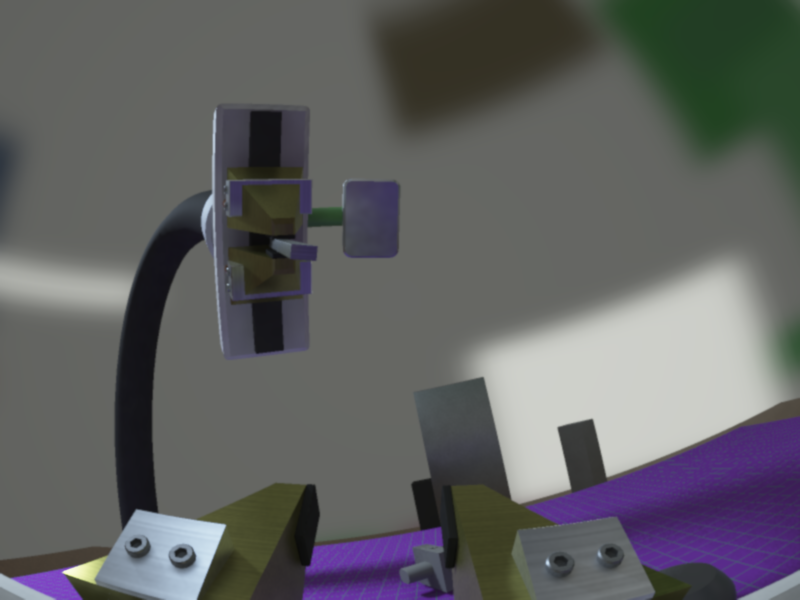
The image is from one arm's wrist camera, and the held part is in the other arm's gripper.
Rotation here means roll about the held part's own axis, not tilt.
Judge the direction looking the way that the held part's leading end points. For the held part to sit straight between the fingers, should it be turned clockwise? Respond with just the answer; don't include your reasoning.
Yes
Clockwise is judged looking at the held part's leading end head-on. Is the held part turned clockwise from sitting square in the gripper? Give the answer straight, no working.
Yes
